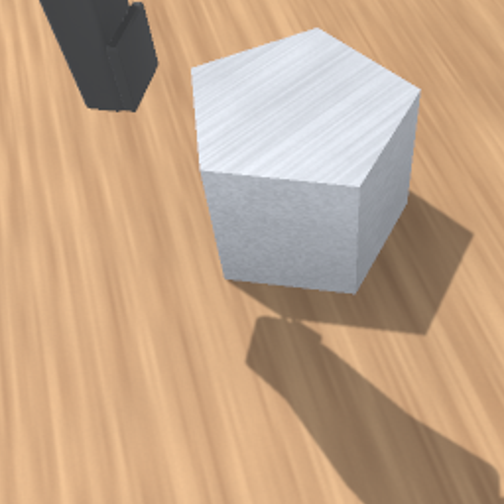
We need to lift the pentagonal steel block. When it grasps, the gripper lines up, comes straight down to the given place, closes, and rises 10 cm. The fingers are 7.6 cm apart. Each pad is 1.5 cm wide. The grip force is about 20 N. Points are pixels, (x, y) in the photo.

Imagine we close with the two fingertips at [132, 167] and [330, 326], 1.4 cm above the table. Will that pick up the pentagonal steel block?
No.
